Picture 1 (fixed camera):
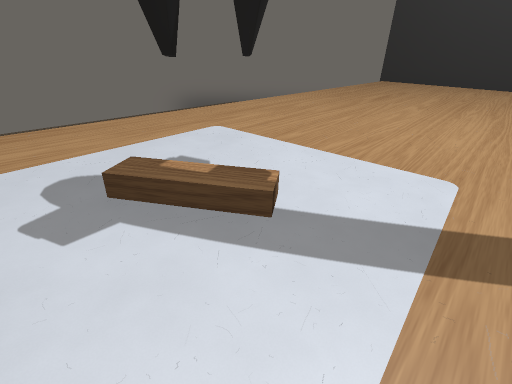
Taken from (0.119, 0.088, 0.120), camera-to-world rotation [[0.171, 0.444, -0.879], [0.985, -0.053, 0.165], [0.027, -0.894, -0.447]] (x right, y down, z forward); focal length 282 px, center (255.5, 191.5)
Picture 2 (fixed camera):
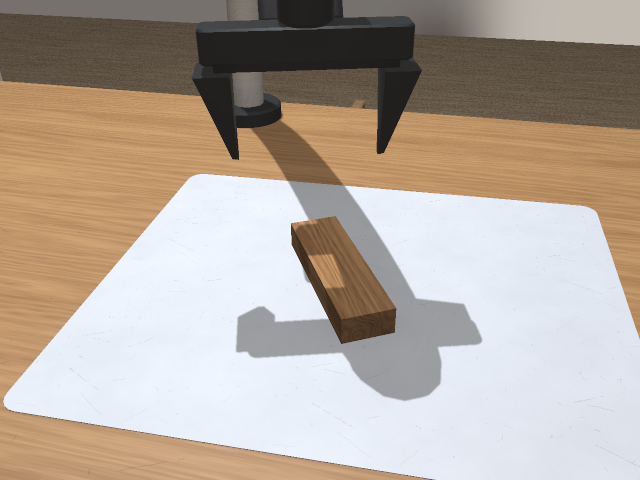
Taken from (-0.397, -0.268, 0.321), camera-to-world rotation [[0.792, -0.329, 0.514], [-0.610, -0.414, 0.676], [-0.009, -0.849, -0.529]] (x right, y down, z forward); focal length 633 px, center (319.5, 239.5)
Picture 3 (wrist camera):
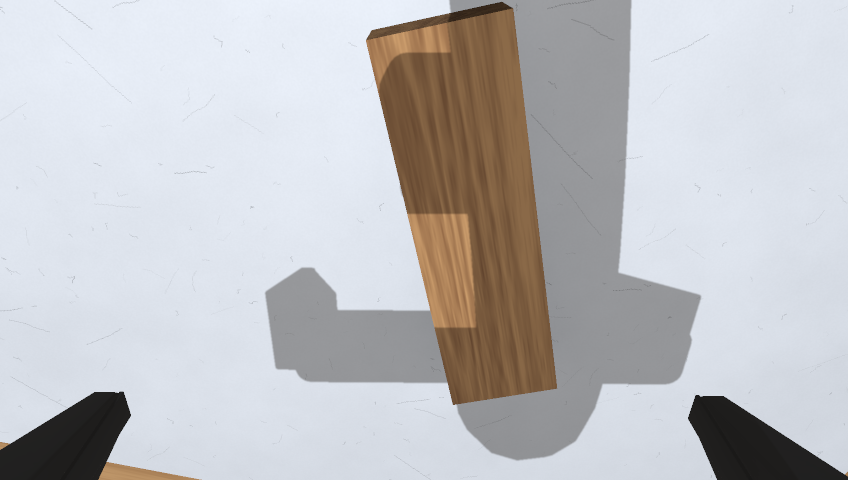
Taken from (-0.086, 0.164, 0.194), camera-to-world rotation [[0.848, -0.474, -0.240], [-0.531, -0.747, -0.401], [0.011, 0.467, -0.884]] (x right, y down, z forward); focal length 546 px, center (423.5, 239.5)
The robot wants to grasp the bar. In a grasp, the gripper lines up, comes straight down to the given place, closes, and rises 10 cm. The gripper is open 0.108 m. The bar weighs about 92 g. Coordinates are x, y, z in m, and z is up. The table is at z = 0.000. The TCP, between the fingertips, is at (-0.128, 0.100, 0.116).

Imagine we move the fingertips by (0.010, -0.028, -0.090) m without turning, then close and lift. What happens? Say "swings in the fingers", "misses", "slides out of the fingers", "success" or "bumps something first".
misses

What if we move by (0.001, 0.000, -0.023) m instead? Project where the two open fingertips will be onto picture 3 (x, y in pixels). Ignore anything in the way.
(179, 327) and (651, 331)

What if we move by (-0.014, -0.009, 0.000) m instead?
(110, 458) and (639, 460)

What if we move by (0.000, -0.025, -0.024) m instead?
(250, 396) and (682, 399)

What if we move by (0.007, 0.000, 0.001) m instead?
(153, 392) and (733, 396)
